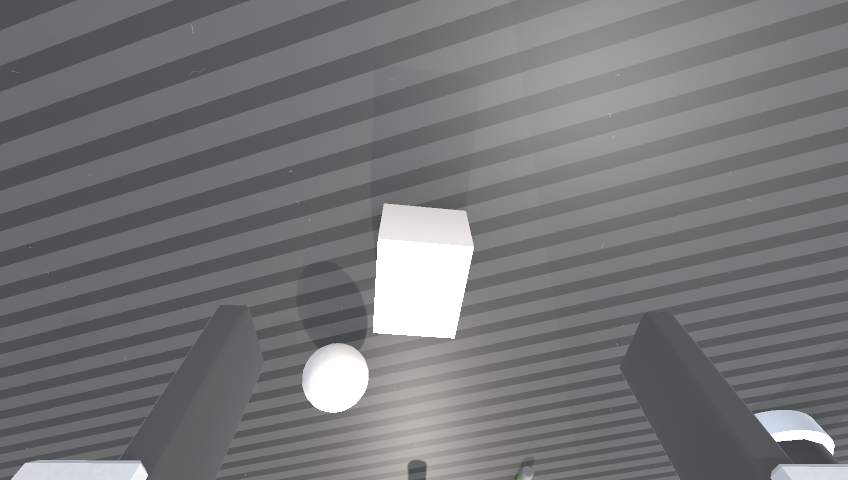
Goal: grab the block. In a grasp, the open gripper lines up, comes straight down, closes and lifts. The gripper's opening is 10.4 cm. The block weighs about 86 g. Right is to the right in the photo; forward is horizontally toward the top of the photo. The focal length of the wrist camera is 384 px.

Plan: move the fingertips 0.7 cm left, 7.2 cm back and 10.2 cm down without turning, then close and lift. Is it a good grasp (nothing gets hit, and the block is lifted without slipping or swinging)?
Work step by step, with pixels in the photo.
Open fingertips: (334, 293) and (505, 296)
Their height above the table: 0.5 cm
Way in: clear.
The fingers overlap it by 3.1 cm from their tips.
Width at the pads: 4.4 cm
Once gripped, the pads press on it head-on.
Weight: about 86 g
Center of mass: (419, 271), 2.6 cm horizontally from the middle of where it's gripped
The pads can hold that.
Answer: Yes.
